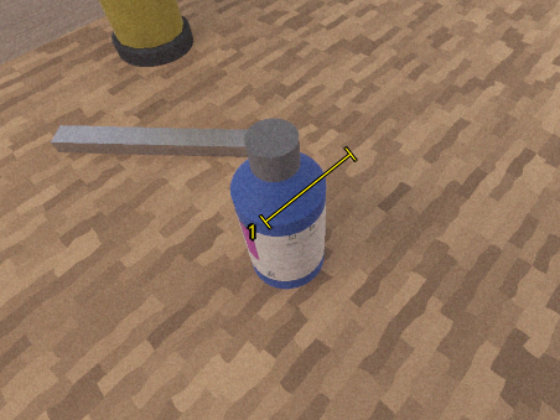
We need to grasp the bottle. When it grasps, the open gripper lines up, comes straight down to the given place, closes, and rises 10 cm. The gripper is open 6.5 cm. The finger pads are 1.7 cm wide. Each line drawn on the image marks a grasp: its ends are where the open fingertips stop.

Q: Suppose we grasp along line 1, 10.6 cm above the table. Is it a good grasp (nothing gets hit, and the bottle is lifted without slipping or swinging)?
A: No.
